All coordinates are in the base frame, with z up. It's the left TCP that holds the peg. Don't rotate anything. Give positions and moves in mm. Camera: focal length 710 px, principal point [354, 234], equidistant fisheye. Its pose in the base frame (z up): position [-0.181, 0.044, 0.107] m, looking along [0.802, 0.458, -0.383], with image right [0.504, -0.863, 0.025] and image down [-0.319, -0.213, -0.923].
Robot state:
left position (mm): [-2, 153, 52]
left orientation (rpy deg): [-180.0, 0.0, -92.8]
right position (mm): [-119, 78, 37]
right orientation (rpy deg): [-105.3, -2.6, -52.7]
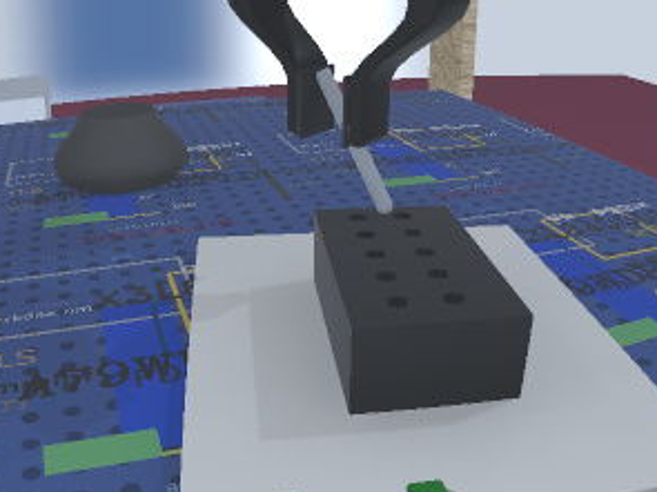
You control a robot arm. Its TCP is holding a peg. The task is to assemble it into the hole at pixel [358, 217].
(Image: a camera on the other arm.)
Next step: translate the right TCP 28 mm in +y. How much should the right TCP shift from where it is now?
[0, 28, 0]
